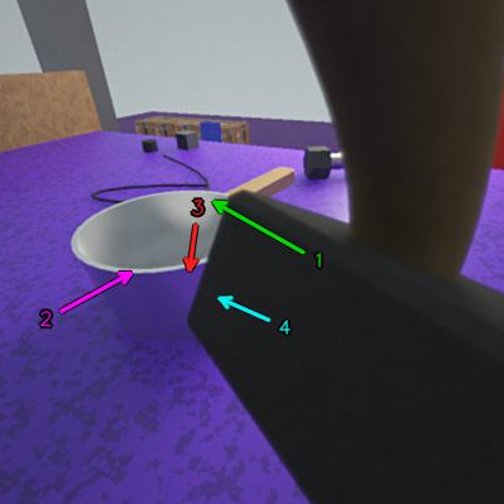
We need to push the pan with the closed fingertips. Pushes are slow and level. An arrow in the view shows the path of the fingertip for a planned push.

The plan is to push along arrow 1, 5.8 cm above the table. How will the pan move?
It slides, and turns counterclockwise by about 40° (seen from above).
